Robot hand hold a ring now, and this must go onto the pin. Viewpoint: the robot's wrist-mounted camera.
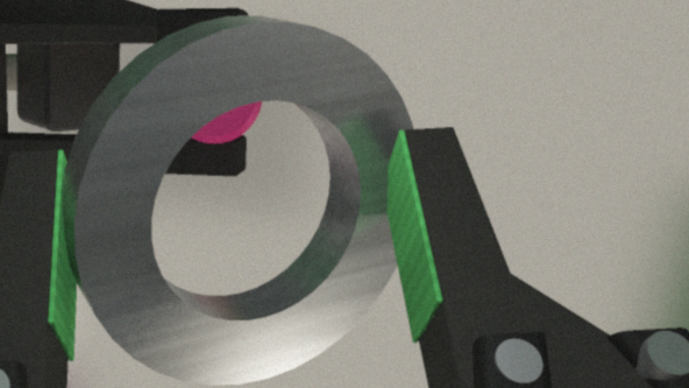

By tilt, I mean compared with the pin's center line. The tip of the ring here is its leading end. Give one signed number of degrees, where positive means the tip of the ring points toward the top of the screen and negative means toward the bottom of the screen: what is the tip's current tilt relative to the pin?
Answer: 9
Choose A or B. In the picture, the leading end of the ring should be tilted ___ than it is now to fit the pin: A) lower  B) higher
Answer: A
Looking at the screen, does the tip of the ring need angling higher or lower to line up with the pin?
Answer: Lower
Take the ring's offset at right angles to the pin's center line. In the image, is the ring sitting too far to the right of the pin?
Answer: No
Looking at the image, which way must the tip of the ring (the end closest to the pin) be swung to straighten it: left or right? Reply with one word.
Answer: right
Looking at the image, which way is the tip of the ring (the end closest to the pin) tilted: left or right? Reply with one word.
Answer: left
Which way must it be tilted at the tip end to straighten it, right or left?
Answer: right
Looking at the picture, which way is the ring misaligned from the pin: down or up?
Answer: Down
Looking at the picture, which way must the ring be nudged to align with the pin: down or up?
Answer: Up
